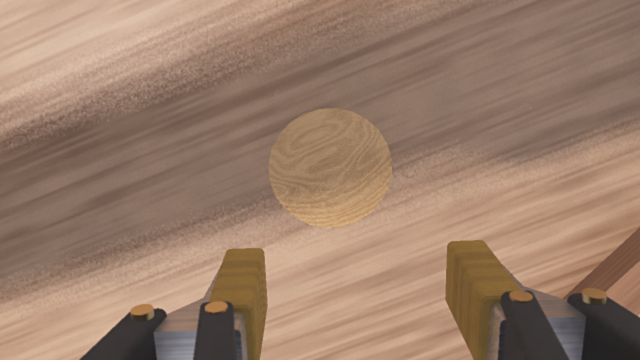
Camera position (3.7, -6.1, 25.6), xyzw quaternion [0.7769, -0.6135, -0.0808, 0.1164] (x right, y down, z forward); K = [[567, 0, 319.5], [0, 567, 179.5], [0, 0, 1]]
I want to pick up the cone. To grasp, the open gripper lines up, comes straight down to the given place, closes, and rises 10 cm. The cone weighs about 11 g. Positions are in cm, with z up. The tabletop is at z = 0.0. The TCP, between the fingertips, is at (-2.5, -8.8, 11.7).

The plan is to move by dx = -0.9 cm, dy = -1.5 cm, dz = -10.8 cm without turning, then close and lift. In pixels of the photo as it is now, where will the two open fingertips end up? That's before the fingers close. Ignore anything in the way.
(311, 198) and (416, 194)

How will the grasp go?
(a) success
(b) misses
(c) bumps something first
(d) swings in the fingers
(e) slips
c

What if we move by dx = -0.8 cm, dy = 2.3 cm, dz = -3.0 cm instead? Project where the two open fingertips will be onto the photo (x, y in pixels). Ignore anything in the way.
(197, 245) and (348, 240)

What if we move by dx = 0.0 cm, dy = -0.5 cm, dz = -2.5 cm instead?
(288, 246) and (443, 241)

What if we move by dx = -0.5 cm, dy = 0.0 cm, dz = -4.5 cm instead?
(273, 232) and (411, 227)

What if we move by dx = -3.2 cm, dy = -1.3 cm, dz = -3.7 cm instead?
(291, 320) and (429, 315)
